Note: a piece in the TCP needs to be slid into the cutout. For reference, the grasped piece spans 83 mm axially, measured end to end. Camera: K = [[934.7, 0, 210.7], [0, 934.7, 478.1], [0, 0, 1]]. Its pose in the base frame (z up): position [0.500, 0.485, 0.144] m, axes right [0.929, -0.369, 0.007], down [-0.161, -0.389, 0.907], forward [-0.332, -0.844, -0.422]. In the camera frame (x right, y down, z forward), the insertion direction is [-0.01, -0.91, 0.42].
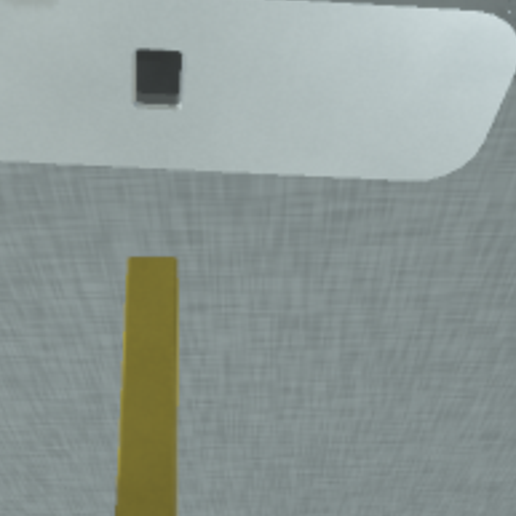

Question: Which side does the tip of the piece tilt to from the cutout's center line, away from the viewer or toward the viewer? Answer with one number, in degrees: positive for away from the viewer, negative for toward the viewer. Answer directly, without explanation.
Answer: 3
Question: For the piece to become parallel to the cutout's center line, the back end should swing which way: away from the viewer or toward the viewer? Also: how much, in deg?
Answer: Away, 3 degrees
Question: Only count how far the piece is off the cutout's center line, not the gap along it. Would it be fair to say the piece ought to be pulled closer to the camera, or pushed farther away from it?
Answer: pushed
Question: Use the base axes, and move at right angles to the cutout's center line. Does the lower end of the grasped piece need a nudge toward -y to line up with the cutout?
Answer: Yes
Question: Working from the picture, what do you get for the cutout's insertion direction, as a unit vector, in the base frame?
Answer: [0.00, 0.00, -1.00]
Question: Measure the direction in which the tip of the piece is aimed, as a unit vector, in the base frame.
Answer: [-0.02, -0.05, -1.00]
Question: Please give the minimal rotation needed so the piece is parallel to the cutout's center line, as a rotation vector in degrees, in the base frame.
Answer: [3, -1, 0]
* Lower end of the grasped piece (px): x=154, y=278
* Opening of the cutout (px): x=158, y=80
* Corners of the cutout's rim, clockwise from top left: x=135, y=51, x=182, y=53, x=179, y=108, x=135, y=105
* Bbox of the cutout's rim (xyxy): [135, 51, 182, 108]
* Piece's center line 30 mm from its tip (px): x=149, y=463
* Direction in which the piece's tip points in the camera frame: [-0.01, -0.88, 0.47]
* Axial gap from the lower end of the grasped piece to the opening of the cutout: 39.3 mm
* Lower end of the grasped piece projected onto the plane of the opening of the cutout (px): x=158, y=76
